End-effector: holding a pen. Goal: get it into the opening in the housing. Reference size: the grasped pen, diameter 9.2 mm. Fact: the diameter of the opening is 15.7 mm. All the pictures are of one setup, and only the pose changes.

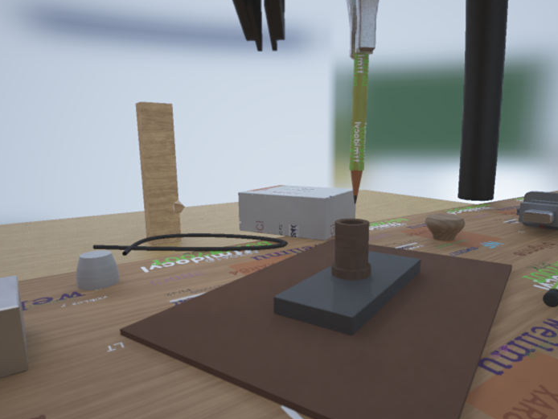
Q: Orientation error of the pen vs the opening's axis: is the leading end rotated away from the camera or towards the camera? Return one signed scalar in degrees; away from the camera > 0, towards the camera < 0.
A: -5

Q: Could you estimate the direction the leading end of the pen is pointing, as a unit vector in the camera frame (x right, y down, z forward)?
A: [-0.03, 0.99, 0.11]

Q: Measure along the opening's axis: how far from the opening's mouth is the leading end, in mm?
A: 12.0 mm

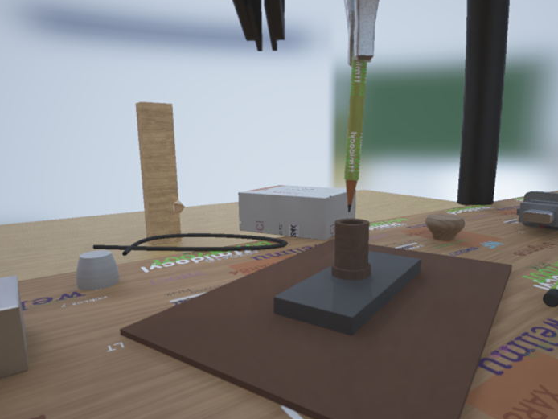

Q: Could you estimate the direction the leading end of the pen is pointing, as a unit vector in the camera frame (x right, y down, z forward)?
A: [-0.05, 0.98, 0.19]

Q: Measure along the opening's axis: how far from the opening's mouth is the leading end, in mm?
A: 6.2 mm

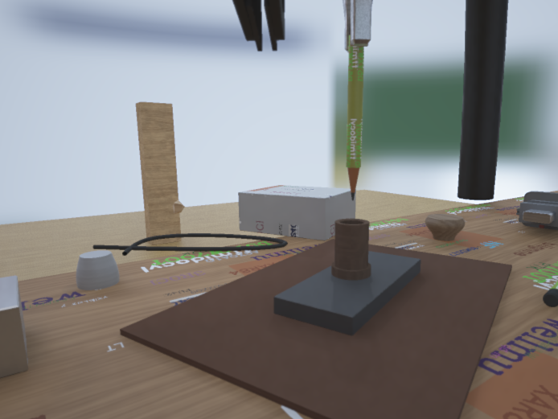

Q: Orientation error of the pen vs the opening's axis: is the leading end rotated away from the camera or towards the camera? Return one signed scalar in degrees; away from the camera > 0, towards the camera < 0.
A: 1

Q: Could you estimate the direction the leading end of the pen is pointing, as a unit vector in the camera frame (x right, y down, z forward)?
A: [0.00, 0.98, 0.20]

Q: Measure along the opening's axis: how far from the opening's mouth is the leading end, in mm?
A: 14.0 mm

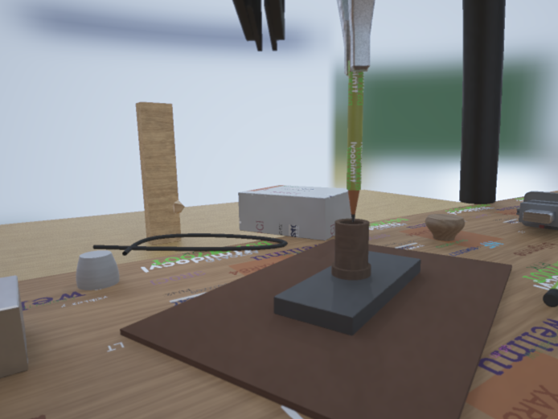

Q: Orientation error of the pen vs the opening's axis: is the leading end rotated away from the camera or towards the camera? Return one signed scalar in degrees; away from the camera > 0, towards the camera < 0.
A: 0

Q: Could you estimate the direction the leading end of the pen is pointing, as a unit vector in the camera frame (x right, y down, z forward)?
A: [0.00, 0.98, 0.19]

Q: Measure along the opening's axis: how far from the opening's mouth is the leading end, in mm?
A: 0.2 mm

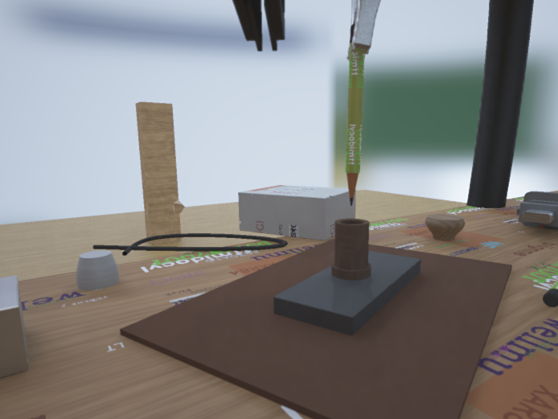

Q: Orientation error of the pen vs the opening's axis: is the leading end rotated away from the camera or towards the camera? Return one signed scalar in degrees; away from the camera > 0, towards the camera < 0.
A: -2

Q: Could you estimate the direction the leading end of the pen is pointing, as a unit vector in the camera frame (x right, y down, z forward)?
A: [-0.02, 0.99, 0.15]

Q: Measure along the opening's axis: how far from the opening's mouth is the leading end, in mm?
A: 10.5 mm

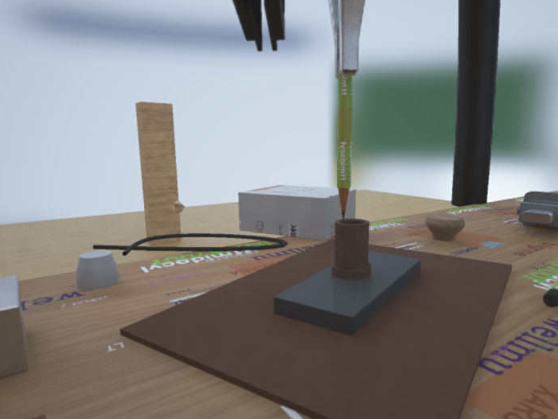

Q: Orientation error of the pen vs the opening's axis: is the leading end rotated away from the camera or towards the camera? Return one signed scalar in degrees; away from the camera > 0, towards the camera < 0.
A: 0

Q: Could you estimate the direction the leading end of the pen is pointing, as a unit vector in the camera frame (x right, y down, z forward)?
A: [0.00, 0.98, 0.19]

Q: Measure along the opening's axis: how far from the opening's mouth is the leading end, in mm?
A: 0.1 mm

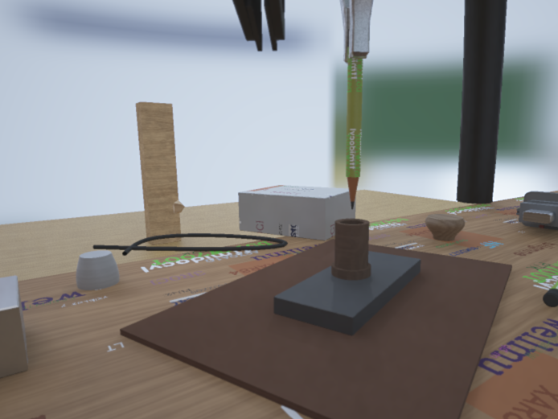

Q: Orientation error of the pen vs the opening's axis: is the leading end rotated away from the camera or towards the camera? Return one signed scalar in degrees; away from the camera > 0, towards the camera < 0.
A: 0

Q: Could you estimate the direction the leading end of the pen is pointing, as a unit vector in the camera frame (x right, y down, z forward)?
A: [0.00, 0.98, 0.19]

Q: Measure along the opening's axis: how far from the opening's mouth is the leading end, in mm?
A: 8.0 mm
